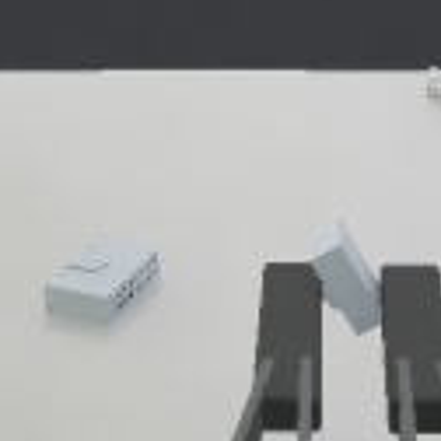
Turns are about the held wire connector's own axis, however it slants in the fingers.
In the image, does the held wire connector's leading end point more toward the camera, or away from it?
Away

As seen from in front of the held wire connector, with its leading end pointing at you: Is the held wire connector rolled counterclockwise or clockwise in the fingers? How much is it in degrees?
31.2° clockwise

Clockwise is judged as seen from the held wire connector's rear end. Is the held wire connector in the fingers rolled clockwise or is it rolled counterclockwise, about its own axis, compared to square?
Counterclockwise
